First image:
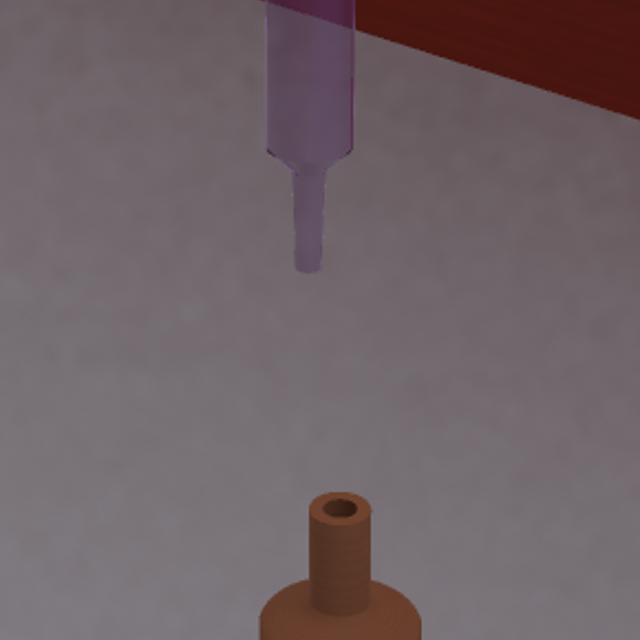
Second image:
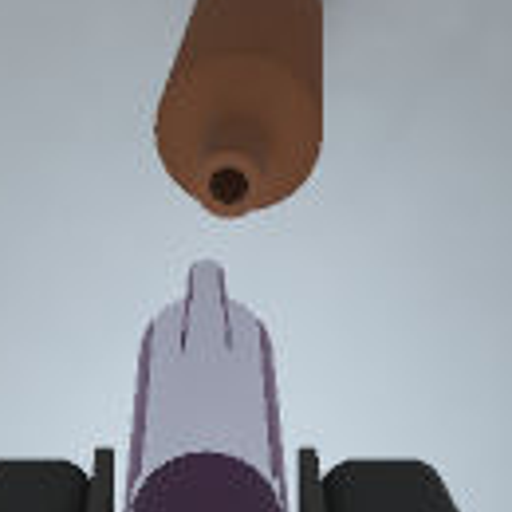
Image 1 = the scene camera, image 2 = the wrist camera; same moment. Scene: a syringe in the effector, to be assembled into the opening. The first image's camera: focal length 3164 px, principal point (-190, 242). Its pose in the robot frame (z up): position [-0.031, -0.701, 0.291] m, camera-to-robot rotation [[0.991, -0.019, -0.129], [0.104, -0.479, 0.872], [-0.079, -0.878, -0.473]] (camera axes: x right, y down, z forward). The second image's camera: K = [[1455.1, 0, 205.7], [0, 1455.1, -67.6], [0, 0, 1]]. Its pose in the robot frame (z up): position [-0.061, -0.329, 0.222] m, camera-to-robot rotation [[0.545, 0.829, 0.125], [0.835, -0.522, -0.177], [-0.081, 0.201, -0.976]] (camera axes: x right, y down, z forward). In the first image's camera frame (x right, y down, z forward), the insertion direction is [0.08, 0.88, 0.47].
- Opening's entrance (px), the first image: (340, 508)
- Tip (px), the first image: (308, 267)
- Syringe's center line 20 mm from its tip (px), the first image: (309, 111)
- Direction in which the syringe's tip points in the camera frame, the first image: [0.06, 0.92, 0.40]
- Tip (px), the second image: (206, 276)
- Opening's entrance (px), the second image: (228, 185)
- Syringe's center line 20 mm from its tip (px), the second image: (206, 386)
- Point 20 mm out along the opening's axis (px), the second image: (214, 263)
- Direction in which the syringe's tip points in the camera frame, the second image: [0.00, -0.17, 0.99]
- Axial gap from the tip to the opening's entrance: 33 mm
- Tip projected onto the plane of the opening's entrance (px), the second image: (230, 146)
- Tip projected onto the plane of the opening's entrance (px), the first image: (309, 497)

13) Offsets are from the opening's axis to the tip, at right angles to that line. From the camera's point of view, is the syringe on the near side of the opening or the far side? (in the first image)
The far side.

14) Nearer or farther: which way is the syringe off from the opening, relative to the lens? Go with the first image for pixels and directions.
Farther

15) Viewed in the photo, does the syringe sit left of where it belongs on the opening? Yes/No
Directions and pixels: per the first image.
Yes

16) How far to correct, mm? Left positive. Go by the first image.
-4 mm

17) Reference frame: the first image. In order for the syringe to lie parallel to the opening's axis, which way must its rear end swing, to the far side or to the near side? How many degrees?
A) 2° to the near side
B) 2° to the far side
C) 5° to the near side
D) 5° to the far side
C

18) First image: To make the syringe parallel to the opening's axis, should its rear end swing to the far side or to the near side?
Near side

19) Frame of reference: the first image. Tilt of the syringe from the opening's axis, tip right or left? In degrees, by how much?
Left, 1°
